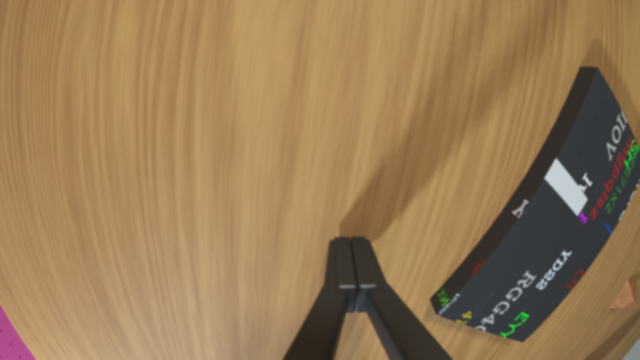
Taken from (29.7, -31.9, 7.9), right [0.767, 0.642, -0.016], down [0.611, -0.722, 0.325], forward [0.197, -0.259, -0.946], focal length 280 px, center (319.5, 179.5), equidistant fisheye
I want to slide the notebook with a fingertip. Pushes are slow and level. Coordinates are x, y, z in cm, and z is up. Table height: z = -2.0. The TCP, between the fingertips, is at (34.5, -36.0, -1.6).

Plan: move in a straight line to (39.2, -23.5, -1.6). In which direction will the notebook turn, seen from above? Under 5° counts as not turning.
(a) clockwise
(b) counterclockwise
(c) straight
a
